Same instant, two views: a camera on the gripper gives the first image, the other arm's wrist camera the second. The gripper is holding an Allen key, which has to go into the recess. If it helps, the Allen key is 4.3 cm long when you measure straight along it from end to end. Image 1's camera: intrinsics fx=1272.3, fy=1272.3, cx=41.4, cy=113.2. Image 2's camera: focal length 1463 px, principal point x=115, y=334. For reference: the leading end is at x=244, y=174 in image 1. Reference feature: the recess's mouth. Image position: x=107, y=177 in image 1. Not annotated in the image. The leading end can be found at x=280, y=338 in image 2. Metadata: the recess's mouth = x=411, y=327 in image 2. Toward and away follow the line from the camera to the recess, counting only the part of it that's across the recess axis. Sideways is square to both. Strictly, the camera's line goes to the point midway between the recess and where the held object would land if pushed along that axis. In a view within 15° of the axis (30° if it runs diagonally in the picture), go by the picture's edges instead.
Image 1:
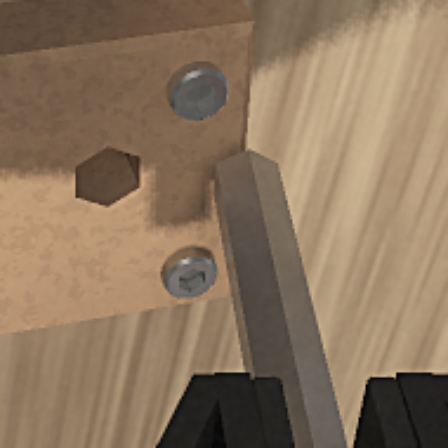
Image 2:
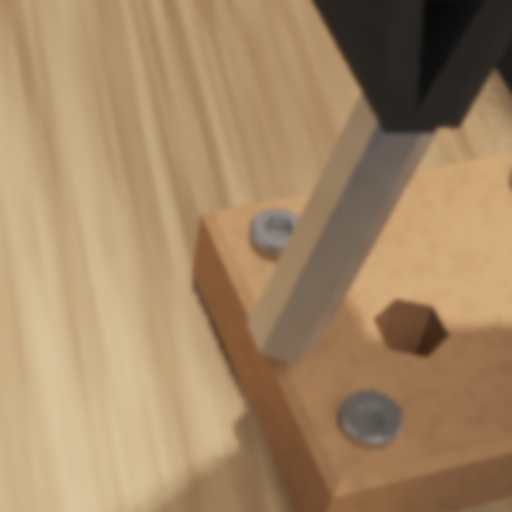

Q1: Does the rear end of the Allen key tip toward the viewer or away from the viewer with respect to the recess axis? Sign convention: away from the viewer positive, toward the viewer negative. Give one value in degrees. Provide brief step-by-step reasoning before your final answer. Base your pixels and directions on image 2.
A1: If it were straight, the Allen key would be seen about 38° from end-on
It's seen about 46° from end-on
Its rear end leans 46 - 38 = 8° away from the viewer, so its leading end points toward the viewer
=> 8

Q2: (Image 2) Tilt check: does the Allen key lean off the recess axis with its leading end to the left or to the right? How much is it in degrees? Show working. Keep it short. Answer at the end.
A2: Leading end at x=280, y=338
20 mm back along its center line: x=366, y=175
If it were straight, that would be at x=320, y=182
The difference has a component of 41.5 px to the right
At about 13.04 px/mm, that's 41.5 / 13.04 = 3.2 mm
Its rear end leans asin(3.2 / 20) = 9° that way, so its leading end points to the left
=> 9 degrees left

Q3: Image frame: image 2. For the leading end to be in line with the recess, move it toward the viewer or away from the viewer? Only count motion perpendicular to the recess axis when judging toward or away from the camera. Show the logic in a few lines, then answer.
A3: Image 2: leading end at x=280, y=338, recess at x=411, y=327
Image 1: leading end at x=244, y=174, recess at x=107, y=177
Let g be the gap along the axis, d the offset away from image 2's camera, and s the offset to the right in image 2
s ≈ -10.6 mm
In image 2 it looks -4.7 mm out along the axis: 0.64 g + 0.76 d + 0.05 s = -4.7
In image 1 it looks 11.8 mm across the axis (right is positive): -0.8 d - 0.59 s = 11.8
Solving: g = 1.7 mm, d = -6.9 mm
=> Away

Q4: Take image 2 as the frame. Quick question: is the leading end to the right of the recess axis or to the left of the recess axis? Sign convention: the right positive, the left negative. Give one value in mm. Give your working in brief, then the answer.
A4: Leading end at x=280, y=338, recess at x=411, y=327
Gap along the axis ≈ 1.6 mm
Pushed straight in, it lands at x=278, y=349
Its miss has a component of 120.4 px to the left
Scale that way ≈ 11.32 px/mm
Offset = 120.4 / 11.32 = 10.6 mm
=> -10.6
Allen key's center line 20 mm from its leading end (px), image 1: x=277, y=330
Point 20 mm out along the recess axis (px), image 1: x=169, y=329
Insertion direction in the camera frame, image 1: [-0.20, -0.56, 0.80]
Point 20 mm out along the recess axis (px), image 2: x=466, y=174
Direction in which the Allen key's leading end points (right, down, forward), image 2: [-0.25, 0.64, 0.73]
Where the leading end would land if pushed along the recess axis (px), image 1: x=239, y=164
